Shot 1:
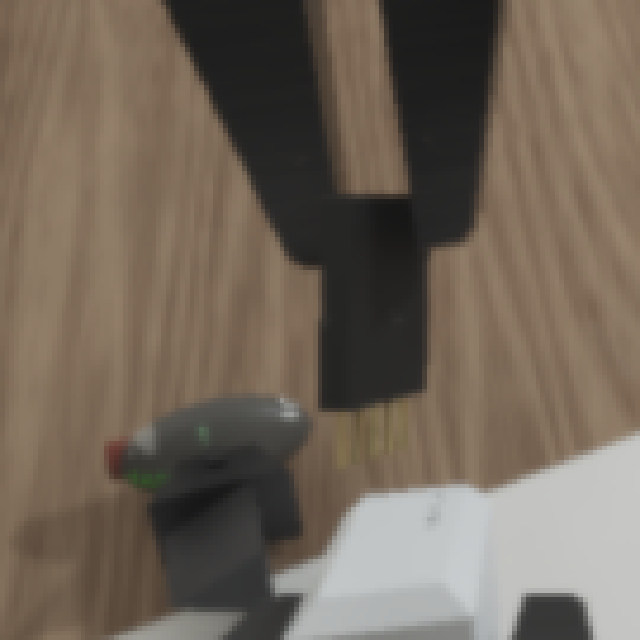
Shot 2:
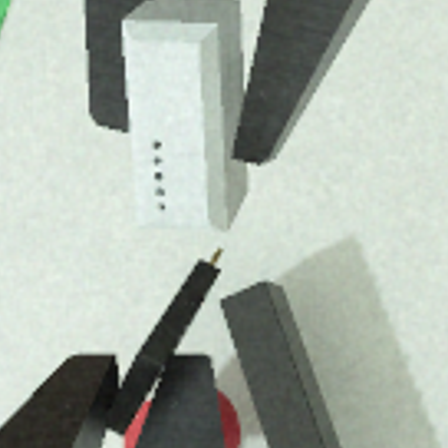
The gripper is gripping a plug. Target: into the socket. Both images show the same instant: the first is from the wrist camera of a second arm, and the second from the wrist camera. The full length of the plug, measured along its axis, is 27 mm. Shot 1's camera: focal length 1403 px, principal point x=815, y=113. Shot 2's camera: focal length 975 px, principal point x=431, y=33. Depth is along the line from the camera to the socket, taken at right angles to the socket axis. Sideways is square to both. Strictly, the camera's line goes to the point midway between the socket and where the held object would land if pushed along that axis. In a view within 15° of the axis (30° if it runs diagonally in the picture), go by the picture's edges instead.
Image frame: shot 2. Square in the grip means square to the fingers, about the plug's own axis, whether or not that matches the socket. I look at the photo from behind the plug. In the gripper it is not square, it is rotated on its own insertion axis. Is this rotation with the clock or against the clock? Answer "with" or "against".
with
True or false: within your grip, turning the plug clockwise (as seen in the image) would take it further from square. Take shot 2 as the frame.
True
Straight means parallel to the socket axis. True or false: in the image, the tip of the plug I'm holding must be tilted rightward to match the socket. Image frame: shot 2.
False
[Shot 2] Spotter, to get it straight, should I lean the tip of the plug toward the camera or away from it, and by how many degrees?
Away from the camera, 5°
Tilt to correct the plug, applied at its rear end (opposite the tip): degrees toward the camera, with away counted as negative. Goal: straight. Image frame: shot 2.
5°
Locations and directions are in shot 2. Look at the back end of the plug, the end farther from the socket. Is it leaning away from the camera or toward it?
Away
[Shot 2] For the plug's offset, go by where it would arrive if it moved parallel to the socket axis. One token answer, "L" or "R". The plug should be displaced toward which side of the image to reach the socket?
L
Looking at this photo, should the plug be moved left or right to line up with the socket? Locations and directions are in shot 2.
It should be moved left.
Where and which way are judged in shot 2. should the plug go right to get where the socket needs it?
no
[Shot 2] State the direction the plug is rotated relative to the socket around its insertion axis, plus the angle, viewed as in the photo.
clockwise, 28°
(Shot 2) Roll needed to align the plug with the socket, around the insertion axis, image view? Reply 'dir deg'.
ccw 28
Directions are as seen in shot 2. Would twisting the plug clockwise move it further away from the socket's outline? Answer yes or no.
Yes
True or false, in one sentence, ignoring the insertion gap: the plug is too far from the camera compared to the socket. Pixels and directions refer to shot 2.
True, it is too far from the camera.
